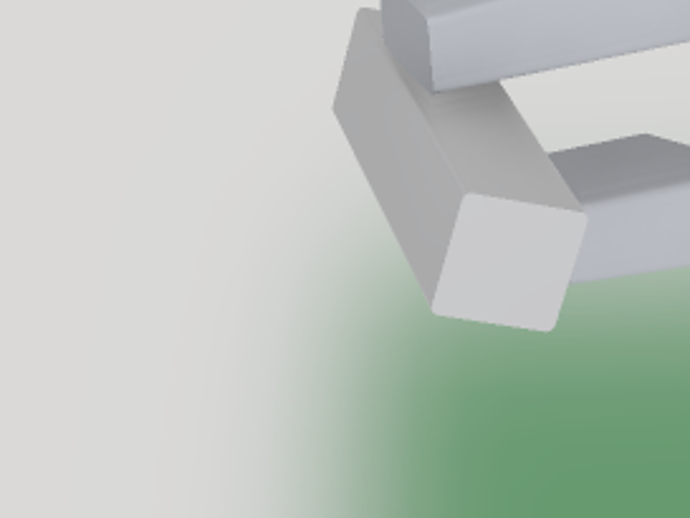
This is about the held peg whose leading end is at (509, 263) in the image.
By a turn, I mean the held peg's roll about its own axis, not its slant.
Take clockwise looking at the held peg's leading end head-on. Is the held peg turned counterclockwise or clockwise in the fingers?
clockwise
